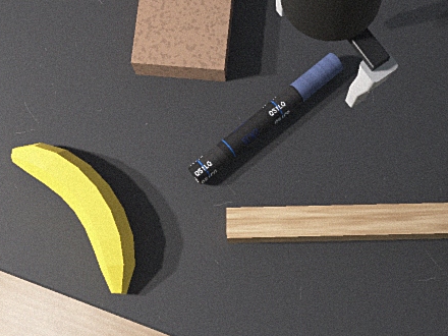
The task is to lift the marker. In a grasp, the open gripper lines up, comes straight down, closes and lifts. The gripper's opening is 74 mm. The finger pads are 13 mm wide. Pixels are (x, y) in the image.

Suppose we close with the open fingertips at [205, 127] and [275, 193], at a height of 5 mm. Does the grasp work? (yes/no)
yes
